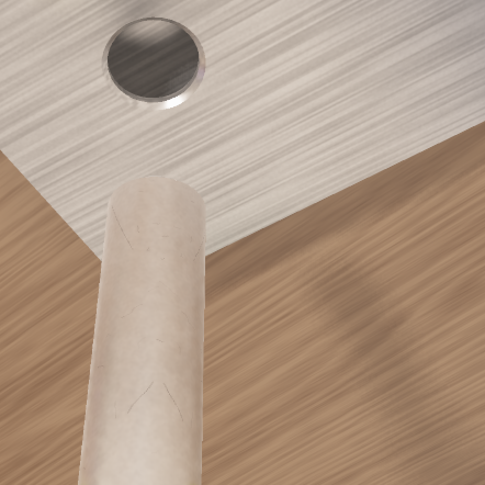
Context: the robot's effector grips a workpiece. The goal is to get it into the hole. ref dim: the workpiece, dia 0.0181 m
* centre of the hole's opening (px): (154, 65)
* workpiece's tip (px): (157, 201)
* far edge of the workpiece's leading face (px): (160, 225)
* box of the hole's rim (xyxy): [107, 23, 199, 105]
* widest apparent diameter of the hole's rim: 92 px
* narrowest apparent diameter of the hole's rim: 82 px
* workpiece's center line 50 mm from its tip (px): (142, 452)
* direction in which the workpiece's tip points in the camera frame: [0.00, -0.79, 0.61]
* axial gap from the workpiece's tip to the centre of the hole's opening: 41.9 mm
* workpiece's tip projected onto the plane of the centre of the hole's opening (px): (147, 86)
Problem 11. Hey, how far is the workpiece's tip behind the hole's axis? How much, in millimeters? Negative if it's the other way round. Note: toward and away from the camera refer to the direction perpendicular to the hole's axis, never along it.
5.1
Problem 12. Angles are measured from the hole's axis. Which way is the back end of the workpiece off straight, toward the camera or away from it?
Away from the camera, by 11°.
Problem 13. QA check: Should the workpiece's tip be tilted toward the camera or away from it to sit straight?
The tip should be tilted 11° away from the camera.
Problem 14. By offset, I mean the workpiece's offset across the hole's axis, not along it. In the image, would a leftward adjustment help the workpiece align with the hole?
No
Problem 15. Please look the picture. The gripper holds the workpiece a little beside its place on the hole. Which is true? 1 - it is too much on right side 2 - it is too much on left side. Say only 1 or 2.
2
